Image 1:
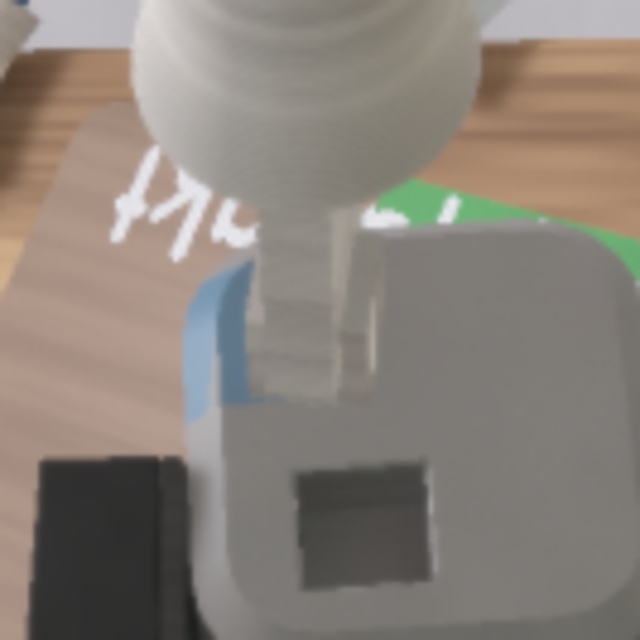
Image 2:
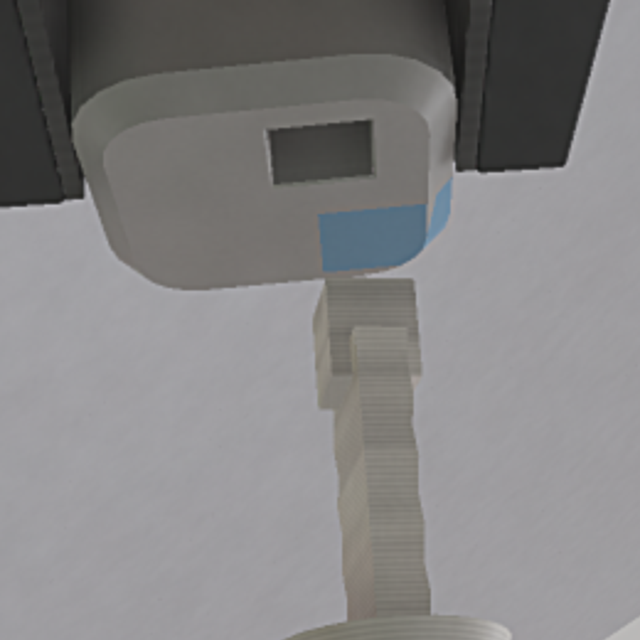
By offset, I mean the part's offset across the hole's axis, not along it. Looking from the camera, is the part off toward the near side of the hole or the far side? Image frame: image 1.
Far side
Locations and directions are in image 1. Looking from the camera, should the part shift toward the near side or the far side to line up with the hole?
Near side
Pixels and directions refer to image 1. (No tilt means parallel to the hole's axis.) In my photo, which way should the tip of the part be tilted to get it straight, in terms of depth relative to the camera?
Away from the camera
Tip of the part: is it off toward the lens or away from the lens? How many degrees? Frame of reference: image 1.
Toward the lens, 1.8°
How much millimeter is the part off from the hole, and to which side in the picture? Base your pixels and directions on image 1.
2.4 mm to the left
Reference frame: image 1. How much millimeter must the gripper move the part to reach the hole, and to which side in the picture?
2.4 mm to the right
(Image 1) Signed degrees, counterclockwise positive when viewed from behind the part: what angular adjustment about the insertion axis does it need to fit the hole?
+10.9
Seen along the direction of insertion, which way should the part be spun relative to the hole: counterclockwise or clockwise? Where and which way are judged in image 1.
It should be spun counterclockwise.
